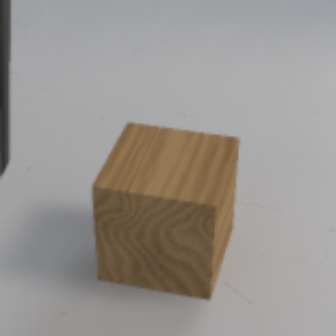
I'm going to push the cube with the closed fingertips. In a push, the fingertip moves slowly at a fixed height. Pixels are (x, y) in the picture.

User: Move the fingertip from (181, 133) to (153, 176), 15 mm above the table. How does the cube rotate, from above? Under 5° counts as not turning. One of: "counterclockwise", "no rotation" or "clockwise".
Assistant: counterclockwise
